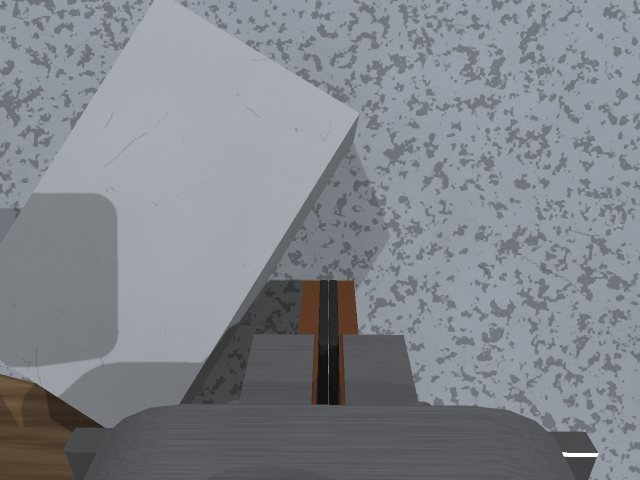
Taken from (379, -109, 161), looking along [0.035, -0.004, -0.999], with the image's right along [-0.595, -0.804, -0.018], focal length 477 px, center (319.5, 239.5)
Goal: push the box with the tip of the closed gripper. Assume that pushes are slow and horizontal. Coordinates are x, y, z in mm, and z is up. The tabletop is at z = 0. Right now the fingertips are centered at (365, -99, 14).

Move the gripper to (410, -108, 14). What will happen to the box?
It slides, and turns counterclockwise by about 20° (seen from above).

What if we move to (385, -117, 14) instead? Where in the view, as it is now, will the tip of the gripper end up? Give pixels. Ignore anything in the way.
(335, 224)

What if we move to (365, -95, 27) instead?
(317, 324)

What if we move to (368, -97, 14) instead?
(318, 306)

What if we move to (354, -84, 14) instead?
(310, 369)

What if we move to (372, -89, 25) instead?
(286, 317)
